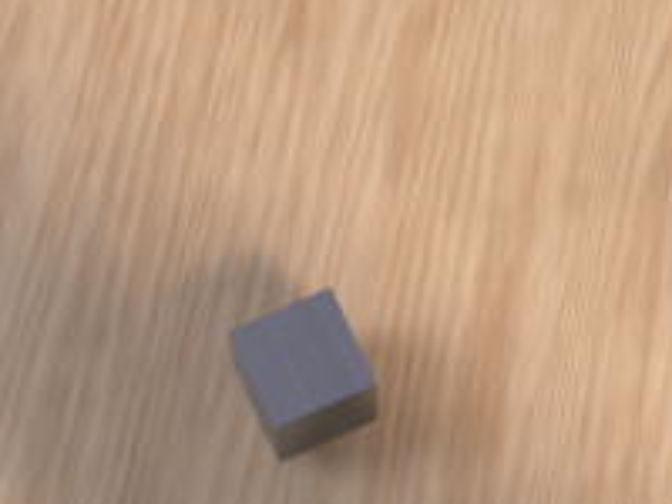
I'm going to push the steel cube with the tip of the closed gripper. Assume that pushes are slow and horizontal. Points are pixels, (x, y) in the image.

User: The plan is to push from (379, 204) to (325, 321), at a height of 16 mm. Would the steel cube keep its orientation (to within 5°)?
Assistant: Yes
